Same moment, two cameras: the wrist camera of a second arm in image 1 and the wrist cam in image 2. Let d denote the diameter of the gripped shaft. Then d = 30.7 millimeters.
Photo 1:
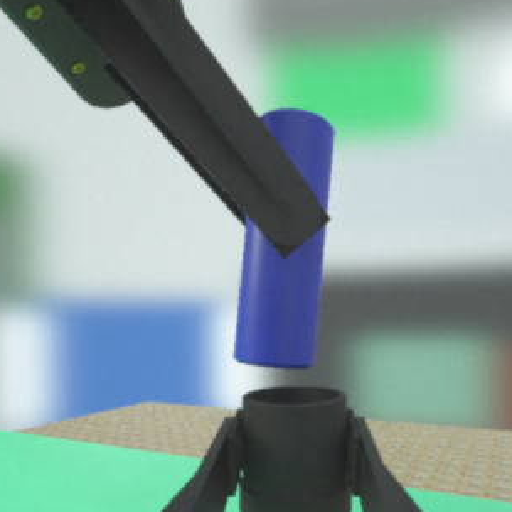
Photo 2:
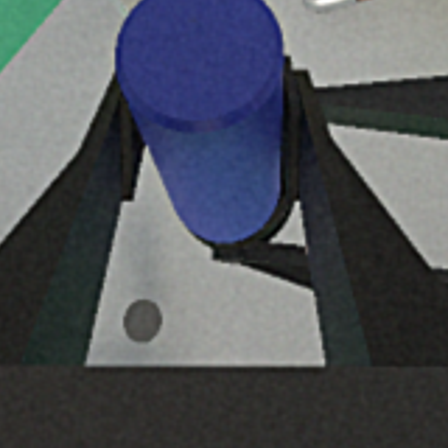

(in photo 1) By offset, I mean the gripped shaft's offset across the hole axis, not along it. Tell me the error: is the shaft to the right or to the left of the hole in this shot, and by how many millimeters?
To the left, 7.8 millimeters

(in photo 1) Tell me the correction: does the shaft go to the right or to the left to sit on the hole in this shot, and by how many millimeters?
To the right, 7.8 millimeters

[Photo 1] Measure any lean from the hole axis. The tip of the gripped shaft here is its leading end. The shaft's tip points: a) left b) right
a

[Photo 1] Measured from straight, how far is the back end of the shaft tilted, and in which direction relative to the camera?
2°, away from the camera
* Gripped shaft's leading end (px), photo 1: (273, 364)
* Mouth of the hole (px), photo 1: (294, 394)
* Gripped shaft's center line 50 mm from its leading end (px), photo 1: (285, 233)
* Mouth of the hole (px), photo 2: (233, 163)
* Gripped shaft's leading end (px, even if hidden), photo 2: (224, 184)
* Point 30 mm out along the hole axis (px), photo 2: (233, 142)
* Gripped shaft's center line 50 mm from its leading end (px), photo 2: (213, 123)
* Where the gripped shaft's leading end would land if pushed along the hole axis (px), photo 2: (225, 190)
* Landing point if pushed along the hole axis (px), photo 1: (273, 393)
